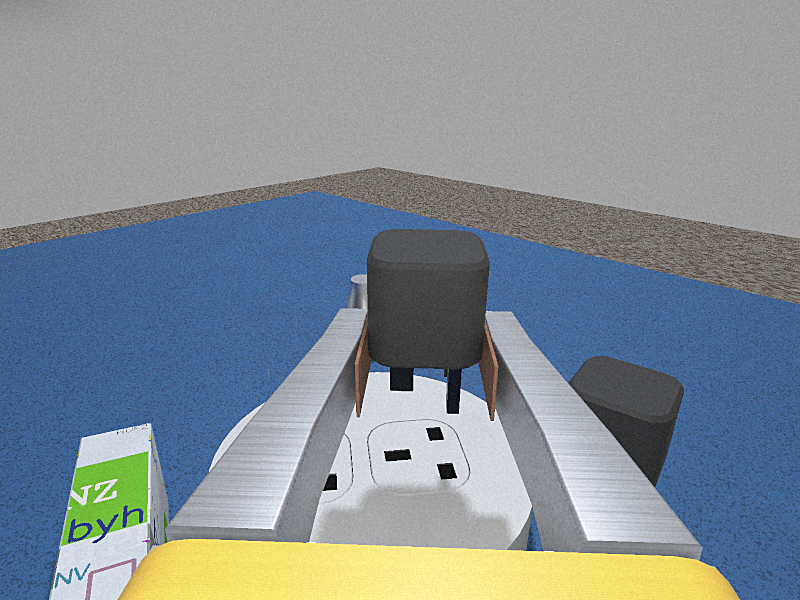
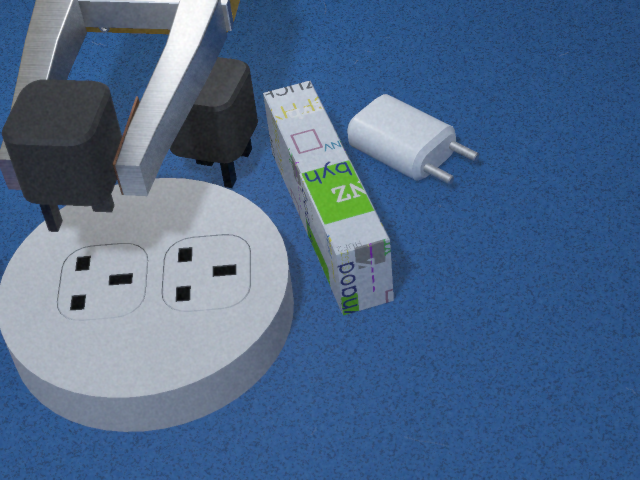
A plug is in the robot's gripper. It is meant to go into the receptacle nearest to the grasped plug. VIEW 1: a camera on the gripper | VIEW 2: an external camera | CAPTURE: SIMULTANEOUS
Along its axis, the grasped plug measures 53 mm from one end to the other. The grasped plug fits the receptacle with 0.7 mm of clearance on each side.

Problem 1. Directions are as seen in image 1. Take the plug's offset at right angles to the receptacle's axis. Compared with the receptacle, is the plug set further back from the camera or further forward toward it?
Further forward
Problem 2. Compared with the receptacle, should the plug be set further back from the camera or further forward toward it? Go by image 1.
Further back
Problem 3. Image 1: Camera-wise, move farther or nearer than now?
Farther
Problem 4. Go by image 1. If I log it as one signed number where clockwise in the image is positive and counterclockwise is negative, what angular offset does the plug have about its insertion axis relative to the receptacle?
11°
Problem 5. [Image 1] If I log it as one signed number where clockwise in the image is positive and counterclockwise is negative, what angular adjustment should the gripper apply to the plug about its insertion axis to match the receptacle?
-11°
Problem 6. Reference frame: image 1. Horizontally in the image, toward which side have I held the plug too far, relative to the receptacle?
The right.
